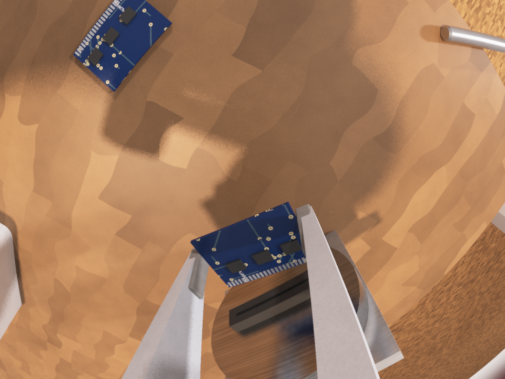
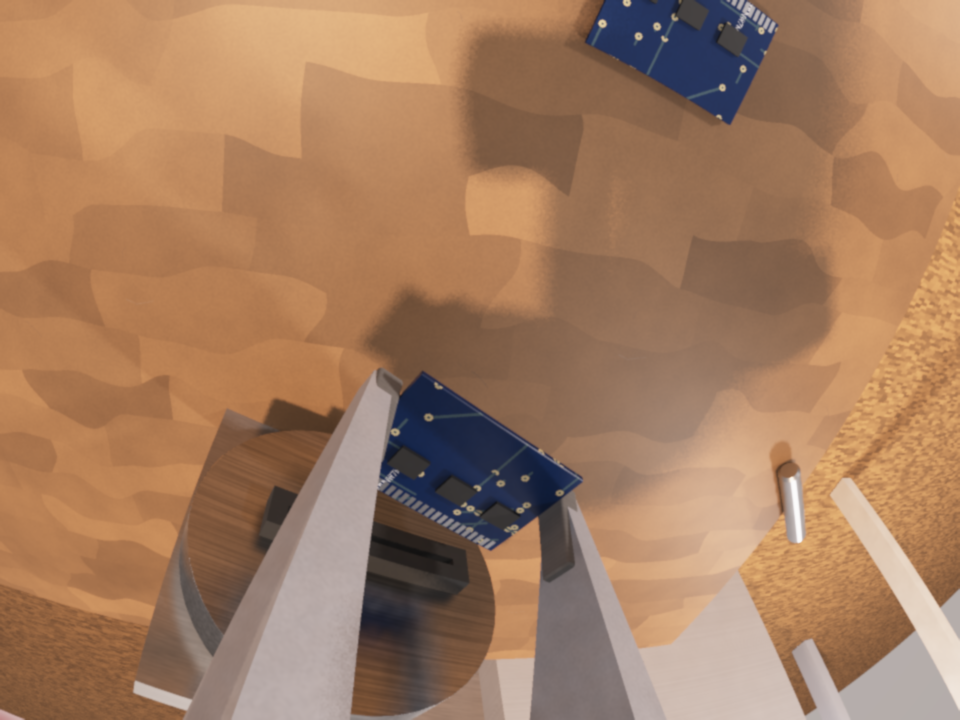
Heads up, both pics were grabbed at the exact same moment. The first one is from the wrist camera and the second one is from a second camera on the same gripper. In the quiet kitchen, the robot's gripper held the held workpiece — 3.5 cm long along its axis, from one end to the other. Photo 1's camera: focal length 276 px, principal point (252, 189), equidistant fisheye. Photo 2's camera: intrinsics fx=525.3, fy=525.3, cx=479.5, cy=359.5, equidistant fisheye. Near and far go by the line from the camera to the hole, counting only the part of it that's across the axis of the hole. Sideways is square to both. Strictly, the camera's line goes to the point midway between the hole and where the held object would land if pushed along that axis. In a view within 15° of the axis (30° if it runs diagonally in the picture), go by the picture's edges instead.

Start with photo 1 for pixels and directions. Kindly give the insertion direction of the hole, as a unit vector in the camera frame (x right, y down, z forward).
[0.56, 0.74, 0.39]

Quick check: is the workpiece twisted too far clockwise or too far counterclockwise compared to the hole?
clockwise

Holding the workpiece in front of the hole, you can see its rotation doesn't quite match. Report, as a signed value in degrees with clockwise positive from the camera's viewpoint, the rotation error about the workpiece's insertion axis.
+7 degrees

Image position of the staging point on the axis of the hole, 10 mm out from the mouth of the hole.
(263, 286)

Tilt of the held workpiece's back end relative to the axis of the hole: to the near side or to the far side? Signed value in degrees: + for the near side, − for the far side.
5

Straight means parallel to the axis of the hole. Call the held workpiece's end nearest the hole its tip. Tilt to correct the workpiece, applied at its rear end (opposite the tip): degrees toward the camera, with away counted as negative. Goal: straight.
-5°

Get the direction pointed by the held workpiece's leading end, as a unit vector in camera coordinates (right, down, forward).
[0.46, 0.77, 0.45]

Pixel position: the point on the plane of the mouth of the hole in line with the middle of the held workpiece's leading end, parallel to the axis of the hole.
(284, 287)

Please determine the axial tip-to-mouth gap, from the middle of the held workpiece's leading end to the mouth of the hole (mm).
12.9 mm

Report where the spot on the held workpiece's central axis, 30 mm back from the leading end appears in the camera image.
(241, 231)

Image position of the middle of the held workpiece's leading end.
(271, 273)

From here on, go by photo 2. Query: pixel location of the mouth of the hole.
(374, 538)

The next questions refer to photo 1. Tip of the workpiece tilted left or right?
Left

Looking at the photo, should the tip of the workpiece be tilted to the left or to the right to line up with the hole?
To the right.

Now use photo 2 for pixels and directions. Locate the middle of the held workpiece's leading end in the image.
(418, 511)

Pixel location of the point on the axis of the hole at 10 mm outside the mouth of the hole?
(391, 517)

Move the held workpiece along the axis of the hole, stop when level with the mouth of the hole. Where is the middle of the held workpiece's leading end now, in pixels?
(396, 537)

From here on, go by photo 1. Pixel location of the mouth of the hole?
(274, 296)
